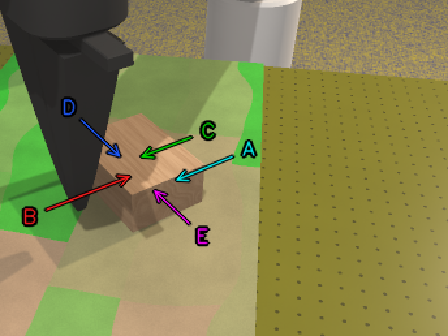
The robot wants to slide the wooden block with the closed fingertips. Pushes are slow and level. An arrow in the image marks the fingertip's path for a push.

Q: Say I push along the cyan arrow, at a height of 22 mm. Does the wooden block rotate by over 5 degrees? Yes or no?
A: Yes
